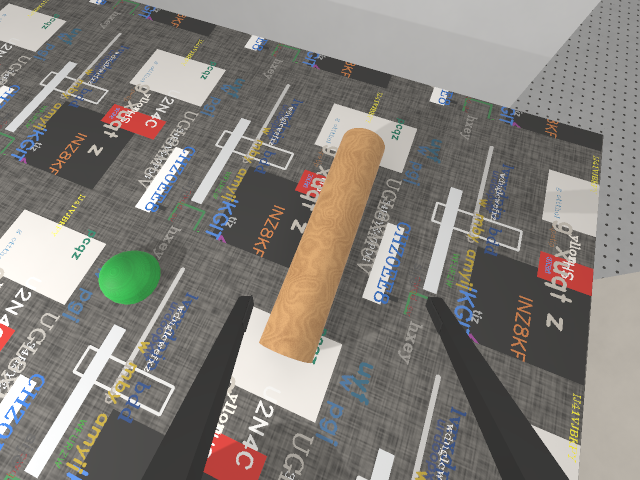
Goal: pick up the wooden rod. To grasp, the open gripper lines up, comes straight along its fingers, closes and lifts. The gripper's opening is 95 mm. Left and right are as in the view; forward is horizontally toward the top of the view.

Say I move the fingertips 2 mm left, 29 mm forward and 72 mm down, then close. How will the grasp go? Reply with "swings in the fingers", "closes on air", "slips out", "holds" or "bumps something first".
holds
